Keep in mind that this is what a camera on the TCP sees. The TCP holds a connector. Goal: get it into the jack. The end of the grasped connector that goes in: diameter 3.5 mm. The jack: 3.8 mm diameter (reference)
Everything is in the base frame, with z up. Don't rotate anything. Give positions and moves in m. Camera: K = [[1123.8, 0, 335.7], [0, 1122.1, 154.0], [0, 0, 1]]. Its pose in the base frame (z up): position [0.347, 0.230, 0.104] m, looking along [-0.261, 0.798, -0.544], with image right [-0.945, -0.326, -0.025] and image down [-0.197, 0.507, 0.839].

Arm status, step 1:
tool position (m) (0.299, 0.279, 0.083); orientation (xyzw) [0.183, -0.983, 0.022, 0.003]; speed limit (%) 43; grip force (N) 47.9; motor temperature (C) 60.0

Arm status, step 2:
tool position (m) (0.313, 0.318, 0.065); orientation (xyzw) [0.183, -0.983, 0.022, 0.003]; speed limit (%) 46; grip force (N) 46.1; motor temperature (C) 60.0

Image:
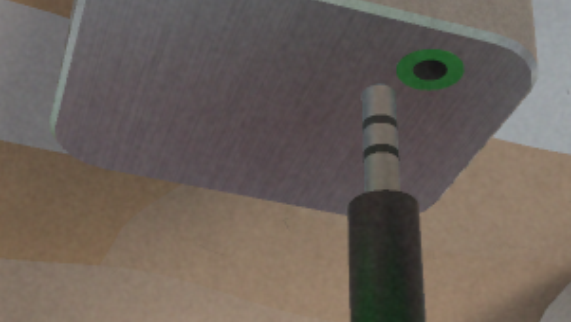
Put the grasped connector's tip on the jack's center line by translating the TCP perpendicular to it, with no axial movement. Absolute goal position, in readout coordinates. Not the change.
(0.307, 0.319, 0.065)
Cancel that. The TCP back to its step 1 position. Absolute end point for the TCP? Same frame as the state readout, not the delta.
(0.299, 0.279, 0.083)
